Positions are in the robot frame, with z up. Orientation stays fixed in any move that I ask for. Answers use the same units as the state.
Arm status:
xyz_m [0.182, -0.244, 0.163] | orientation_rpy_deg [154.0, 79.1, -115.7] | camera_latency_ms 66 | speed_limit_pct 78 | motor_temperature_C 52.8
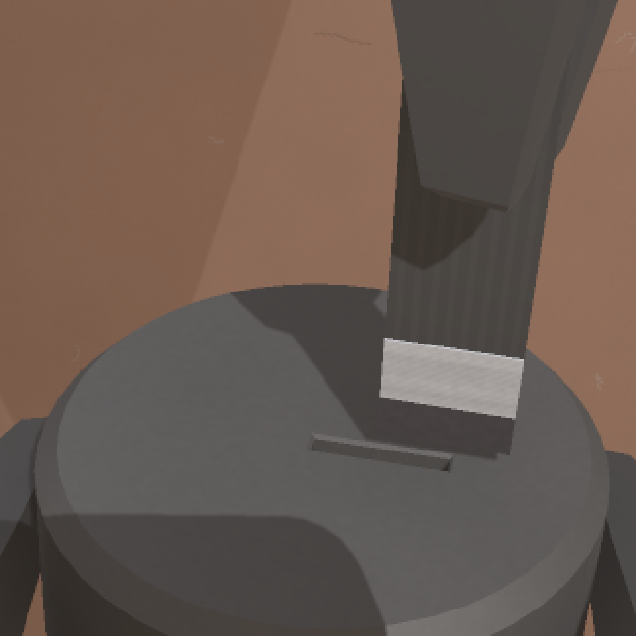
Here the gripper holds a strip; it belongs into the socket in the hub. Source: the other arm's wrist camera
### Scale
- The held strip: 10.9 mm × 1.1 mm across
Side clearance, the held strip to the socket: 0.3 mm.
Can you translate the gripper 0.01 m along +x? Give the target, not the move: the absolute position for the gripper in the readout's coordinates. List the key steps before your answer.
Now at [0.182, -0.244, 0.163]
Move by [0.010, 0.000, 0.000]
x: 0.182 + 0.010 = 0.192
y: -0.244 + 0.000 = -0.244
z: 0.163 + 0.000 = 0.163
Final answer: [0.192, -0.244, 0.163]
